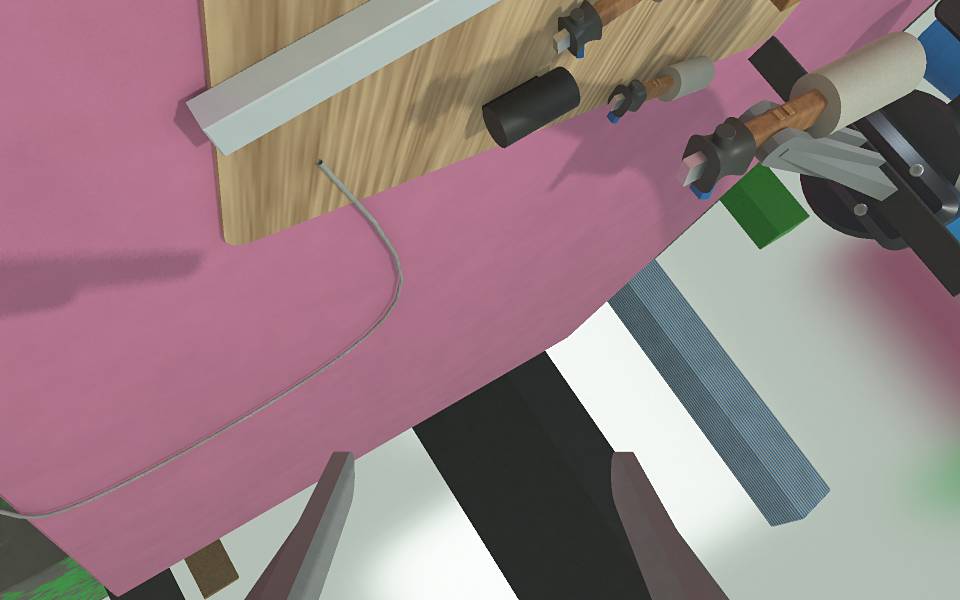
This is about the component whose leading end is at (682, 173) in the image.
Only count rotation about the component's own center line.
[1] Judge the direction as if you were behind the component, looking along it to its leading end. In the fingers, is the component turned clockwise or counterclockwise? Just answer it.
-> clockwise
